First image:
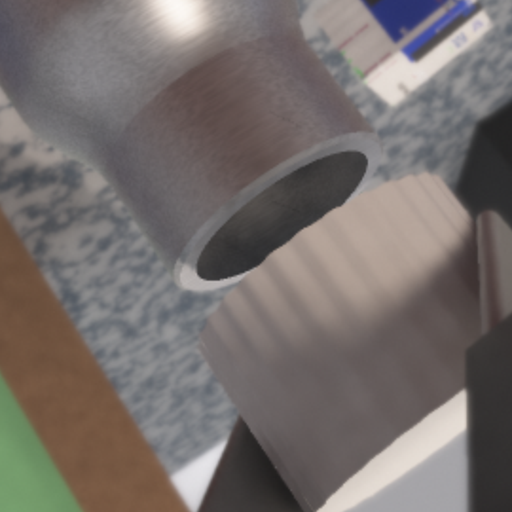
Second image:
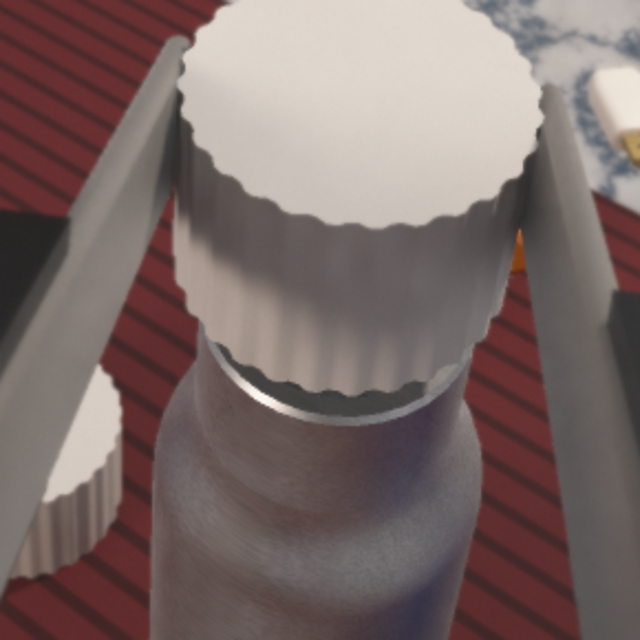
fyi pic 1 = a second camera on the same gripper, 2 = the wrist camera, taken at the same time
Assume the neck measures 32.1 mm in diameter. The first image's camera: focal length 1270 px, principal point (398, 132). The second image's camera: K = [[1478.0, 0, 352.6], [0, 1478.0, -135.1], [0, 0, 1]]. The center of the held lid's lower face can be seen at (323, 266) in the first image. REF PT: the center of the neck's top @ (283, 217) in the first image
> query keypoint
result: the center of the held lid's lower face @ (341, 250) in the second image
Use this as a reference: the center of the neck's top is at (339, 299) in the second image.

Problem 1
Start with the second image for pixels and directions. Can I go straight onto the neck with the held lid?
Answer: Yes. It's lined up and straight, so slide it straight on.
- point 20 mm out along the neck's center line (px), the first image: (373, 342)
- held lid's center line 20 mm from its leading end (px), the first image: (416, 396)
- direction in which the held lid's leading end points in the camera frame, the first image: [-0.58, -0.76, 0.30]
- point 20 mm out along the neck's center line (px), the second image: (355, 177)
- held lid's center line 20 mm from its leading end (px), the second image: (357, 121)
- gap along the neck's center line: 0.85 cm
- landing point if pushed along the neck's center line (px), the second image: (334, 300)
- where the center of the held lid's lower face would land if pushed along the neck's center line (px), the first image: (286, 214)
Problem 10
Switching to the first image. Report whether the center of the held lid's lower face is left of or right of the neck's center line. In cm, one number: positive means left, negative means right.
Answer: -0.04
